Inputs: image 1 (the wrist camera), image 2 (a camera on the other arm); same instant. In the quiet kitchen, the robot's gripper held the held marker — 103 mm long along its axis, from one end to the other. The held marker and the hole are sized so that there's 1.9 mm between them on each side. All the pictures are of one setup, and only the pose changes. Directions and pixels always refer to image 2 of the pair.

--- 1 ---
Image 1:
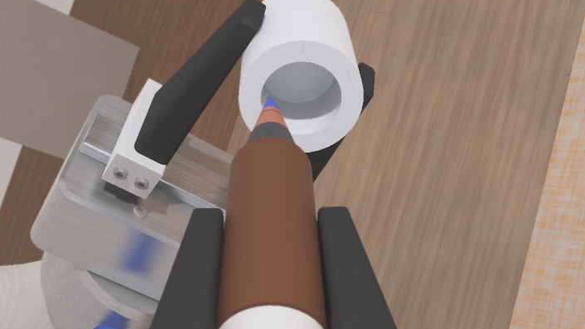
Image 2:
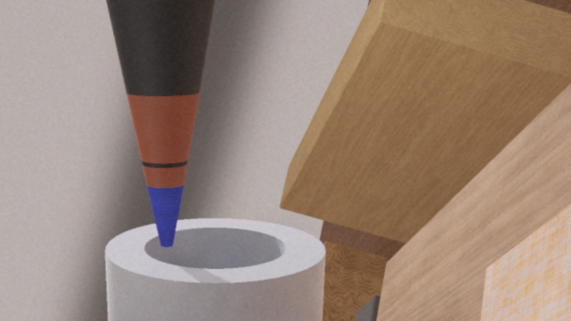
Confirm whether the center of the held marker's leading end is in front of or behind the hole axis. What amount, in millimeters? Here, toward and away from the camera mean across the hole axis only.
In front, 3.8 mm

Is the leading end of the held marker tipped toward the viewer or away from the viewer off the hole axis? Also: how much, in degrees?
0°

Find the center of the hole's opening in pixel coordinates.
(215, 246)

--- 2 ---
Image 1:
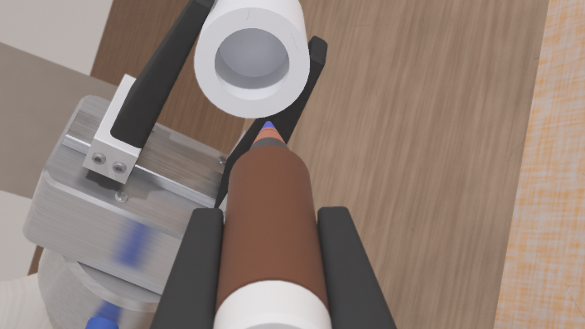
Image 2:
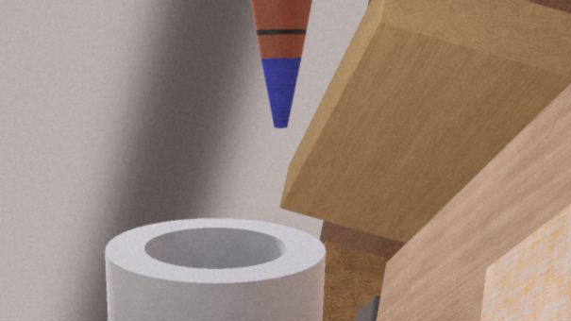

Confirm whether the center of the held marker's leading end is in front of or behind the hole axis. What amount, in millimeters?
In front, 6.7 mm

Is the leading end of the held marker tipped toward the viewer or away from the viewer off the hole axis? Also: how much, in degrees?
Toward, 3°

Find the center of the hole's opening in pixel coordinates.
(215, 246)

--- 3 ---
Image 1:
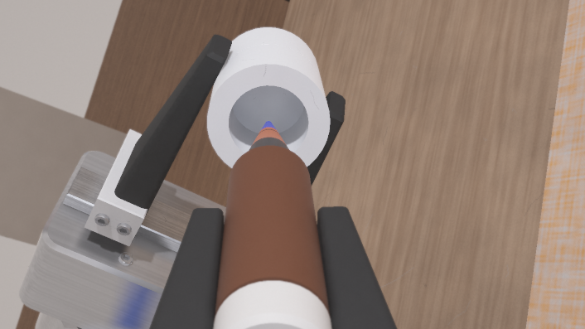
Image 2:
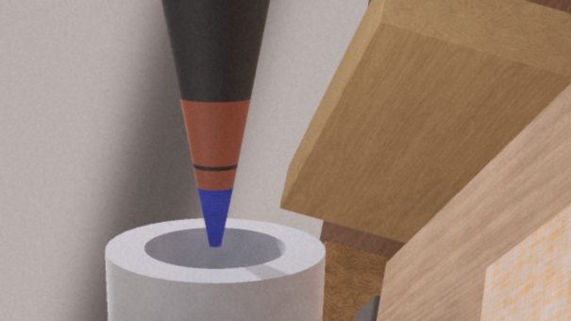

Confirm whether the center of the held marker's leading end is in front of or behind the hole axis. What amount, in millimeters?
0.0 mm

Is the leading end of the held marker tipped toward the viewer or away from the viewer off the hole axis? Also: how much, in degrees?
0°

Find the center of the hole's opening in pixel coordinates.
(215, 246)

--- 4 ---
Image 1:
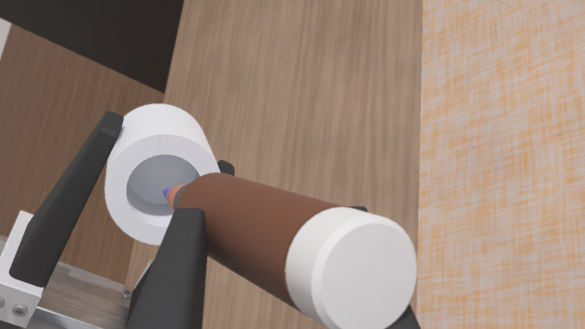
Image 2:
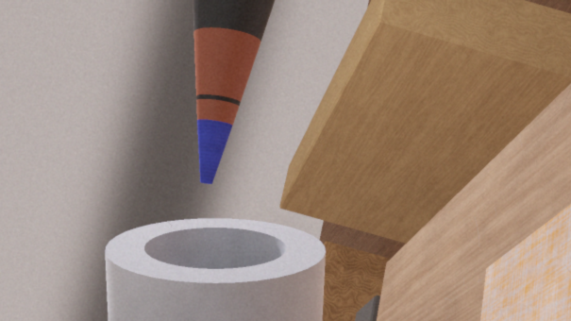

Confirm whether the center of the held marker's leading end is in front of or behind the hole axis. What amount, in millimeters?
Behind, 2.7 mm

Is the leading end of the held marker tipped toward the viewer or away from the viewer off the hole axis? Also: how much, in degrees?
Toward, 16°

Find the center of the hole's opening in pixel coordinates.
(215, 246)

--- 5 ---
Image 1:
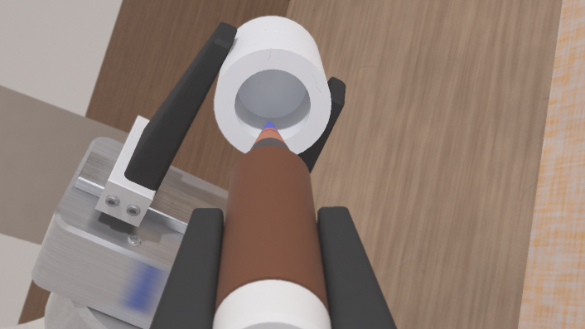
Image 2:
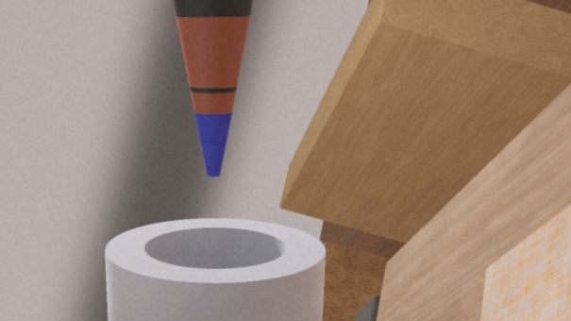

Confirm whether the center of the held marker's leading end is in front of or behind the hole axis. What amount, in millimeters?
In front, 1.7 mm

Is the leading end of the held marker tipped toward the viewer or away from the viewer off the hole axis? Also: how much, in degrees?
0°

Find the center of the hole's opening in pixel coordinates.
(215, 246)

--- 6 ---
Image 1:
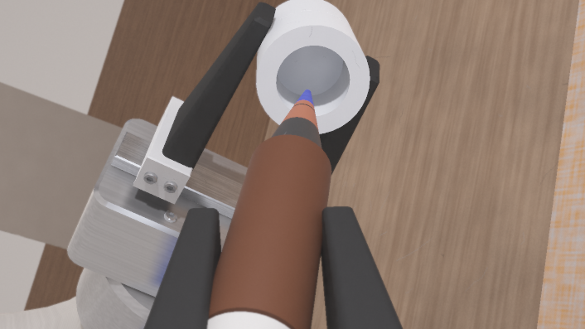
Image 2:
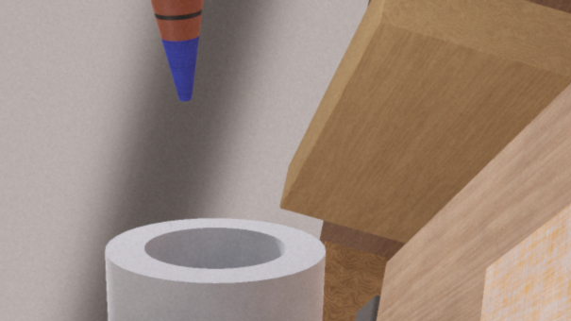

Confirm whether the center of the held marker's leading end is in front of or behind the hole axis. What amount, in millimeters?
Behind, 2.3 mm

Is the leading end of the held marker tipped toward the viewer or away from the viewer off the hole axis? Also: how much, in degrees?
Away, 12°

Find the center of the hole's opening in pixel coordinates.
(215, 246)
